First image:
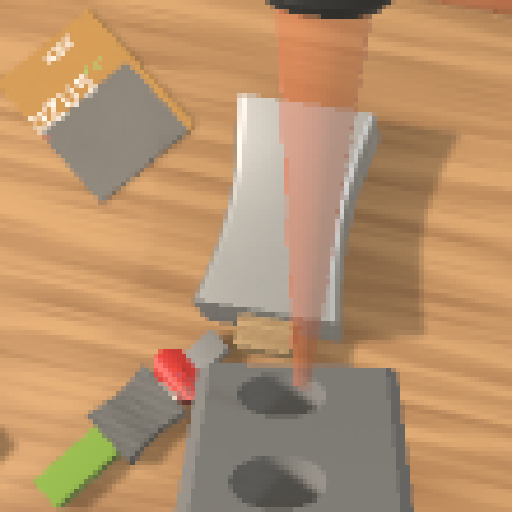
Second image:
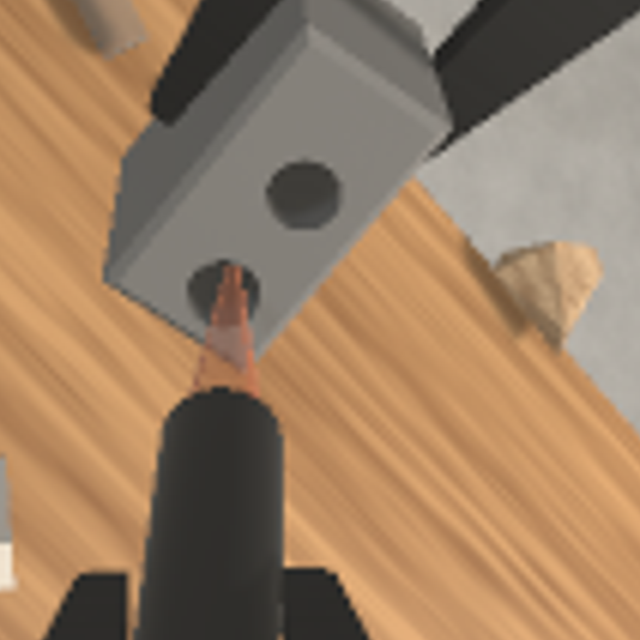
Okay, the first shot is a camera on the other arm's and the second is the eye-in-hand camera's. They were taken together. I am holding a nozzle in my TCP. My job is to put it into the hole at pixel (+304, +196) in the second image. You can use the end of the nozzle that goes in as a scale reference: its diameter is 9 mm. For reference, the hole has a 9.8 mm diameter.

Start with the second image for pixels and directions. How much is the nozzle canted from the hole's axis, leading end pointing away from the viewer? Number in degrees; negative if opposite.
1
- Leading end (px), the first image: (302, 385)
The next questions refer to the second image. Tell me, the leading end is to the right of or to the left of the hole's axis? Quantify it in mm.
9.4 mm left
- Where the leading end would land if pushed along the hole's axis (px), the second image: (233, 256)
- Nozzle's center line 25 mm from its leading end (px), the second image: (226, 365)
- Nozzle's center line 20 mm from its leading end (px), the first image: (312, 211)
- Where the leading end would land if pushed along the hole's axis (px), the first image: (301, 418)
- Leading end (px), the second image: (233, 270)
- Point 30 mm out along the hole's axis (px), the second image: (313, 304)
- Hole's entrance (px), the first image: (278, 481)
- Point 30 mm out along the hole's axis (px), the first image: (282, 200)
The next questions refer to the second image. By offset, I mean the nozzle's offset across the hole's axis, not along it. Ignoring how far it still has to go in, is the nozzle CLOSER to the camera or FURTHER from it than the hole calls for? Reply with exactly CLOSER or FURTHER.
FURTHER
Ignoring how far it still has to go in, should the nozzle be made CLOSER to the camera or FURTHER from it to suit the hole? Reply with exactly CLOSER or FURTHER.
CLOSER
